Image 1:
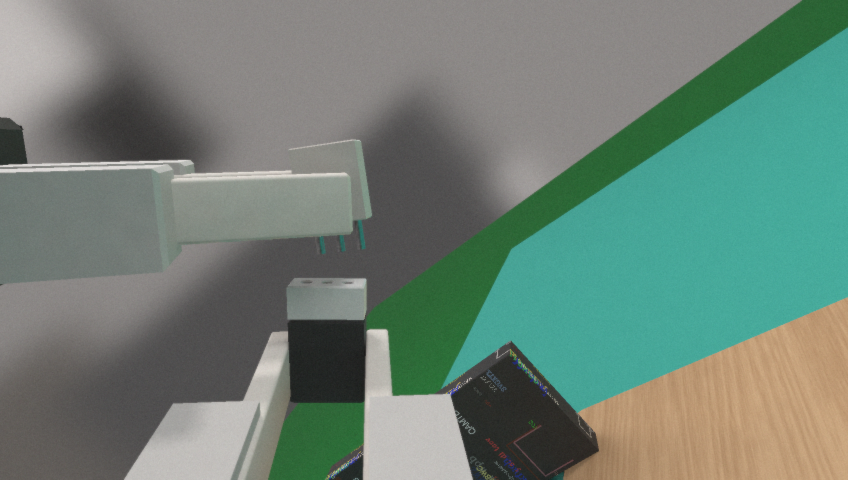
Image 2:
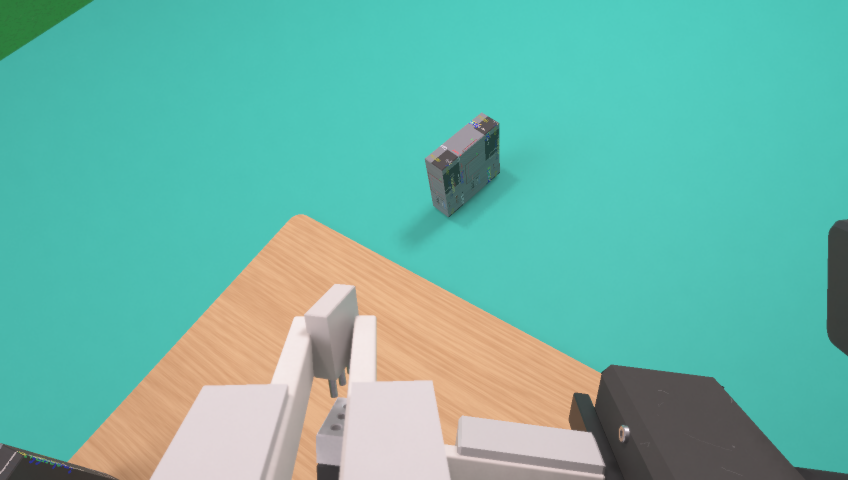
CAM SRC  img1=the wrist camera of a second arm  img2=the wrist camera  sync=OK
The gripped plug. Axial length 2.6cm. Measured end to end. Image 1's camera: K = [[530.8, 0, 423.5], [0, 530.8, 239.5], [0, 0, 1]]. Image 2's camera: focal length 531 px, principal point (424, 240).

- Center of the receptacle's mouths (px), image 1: (327, 282)
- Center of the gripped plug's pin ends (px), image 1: (341, 251)
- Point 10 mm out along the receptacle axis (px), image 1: (327, 241)
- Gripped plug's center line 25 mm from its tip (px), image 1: (325, 148)
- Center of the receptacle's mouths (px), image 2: (342, 415)
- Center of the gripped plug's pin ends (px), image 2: (342, 383)
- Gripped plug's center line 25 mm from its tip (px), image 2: (331, 302)
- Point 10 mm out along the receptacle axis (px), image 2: (341, 382)
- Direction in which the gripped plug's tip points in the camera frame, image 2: [0.06, 0.92, 0.38]
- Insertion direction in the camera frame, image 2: [-0.03, 0.97, 0.25]
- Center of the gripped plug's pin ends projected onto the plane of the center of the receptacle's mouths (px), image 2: (343, 408)
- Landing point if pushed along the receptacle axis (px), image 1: (341, 281)

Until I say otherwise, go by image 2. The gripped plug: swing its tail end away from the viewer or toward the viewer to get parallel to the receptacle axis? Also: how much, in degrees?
Away, 7°

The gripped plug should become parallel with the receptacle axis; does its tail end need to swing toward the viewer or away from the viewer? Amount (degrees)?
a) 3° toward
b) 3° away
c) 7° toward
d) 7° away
d

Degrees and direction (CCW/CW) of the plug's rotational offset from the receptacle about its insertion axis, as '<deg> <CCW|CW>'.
9 CW

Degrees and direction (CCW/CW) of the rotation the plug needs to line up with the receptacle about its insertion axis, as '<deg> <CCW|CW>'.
9 CCW

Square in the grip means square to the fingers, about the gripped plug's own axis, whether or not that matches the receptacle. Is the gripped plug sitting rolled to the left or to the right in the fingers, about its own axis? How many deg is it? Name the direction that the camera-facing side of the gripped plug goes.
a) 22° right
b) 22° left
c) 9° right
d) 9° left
b

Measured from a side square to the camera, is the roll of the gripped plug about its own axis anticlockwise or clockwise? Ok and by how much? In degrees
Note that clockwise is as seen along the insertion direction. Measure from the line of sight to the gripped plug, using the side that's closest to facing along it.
Clockwise, 31°

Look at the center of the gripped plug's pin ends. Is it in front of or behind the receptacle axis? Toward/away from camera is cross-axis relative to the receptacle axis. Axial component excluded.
Behind

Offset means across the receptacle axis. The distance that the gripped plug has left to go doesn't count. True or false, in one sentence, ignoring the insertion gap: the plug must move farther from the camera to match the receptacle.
False, it must not move farther from the camera.
